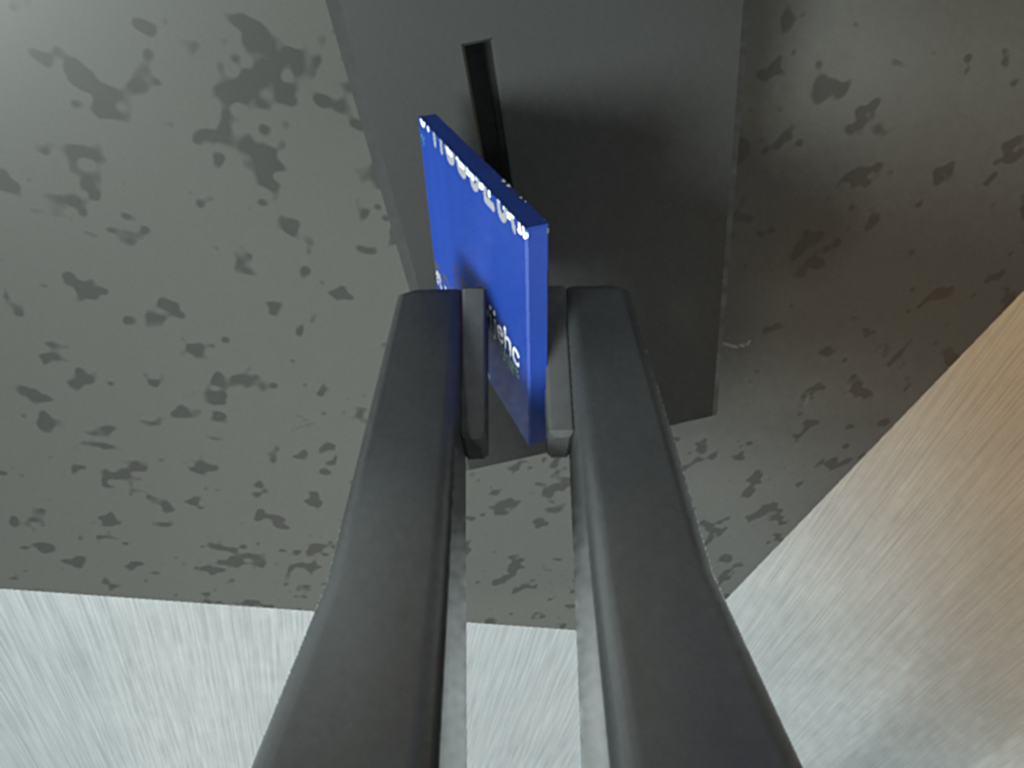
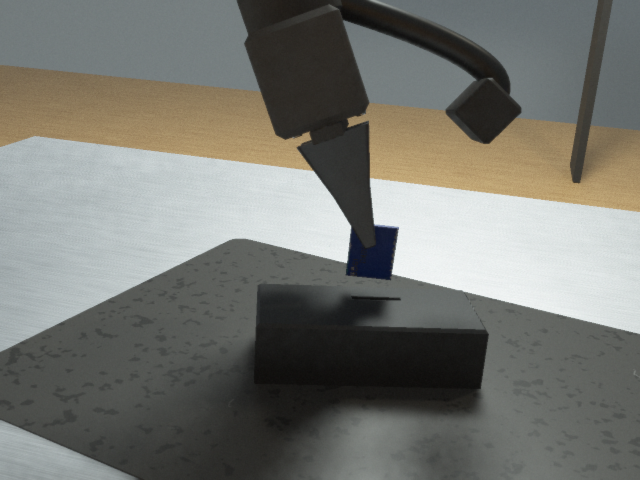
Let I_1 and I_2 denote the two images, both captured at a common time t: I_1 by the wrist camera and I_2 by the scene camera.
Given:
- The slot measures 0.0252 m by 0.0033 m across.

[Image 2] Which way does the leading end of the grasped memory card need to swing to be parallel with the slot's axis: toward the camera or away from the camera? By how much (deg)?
toward, 12°
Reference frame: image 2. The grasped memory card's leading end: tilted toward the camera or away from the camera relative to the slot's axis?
away
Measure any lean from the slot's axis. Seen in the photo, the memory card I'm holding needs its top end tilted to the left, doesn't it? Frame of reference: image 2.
Yes
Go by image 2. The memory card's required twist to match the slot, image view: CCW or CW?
CCW
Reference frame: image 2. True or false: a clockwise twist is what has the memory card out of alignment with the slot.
True
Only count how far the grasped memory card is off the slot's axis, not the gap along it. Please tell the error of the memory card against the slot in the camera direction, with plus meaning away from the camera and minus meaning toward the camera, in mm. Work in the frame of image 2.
+8.5 mm
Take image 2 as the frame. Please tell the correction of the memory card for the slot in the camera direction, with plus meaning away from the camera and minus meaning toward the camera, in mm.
-8.5 mm
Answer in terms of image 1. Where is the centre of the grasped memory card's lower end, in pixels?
(436, 212)
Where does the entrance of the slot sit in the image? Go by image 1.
(494, 146)
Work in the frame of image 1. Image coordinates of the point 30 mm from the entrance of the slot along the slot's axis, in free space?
(538, 259)
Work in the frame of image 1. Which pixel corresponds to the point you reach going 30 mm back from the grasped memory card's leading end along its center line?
(529, 337)
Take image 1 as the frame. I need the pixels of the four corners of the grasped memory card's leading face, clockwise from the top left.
(417, 115), (435, 113), (452, 293), (438, 296)
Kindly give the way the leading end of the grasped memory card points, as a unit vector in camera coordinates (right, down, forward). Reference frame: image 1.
[-0.37, -0.57, 0.73]
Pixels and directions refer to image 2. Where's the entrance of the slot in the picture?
(376, 298)
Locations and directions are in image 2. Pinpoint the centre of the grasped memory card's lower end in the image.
(368, 277)
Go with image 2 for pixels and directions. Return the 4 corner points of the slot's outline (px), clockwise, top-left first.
(351, 296), (399, 297), (400, 300), (352, 298)
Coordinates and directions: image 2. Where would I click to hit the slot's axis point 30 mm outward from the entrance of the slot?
(381, 244)
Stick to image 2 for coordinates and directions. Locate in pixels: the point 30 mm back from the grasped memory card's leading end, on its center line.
(374, 228)
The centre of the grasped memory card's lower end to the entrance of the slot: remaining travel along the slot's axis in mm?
8.1 mm
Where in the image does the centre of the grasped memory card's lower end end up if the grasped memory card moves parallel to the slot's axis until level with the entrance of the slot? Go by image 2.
(367, 291)
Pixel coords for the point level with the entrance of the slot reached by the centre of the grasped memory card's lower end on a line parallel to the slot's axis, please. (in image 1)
(432, 186)
